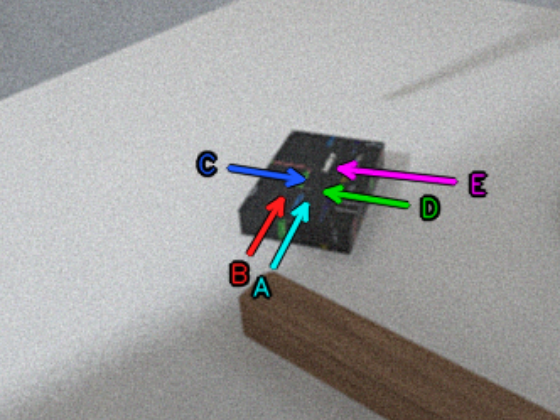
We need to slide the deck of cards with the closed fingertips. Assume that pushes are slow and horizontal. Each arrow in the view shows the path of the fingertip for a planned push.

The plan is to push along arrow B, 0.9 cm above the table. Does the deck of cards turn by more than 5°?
Yes.
